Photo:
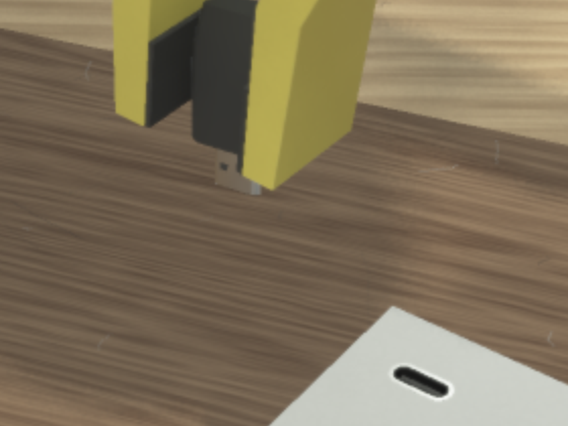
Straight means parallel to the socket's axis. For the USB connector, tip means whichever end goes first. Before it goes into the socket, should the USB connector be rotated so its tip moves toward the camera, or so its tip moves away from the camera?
It should be rotated so its tip moves away from the camera.
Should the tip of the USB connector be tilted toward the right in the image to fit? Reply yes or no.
yes
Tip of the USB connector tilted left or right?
Left
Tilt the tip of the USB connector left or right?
Right
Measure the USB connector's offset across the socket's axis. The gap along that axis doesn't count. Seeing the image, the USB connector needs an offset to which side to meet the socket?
The right
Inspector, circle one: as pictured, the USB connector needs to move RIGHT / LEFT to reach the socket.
Right
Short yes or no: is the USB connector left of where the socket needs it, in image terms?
Yes
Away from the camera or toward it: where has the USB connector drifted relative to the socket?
Away from it
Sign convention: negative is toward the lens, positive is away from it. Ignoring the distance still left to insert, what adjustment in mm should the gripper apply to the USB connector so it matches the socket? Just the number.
-24
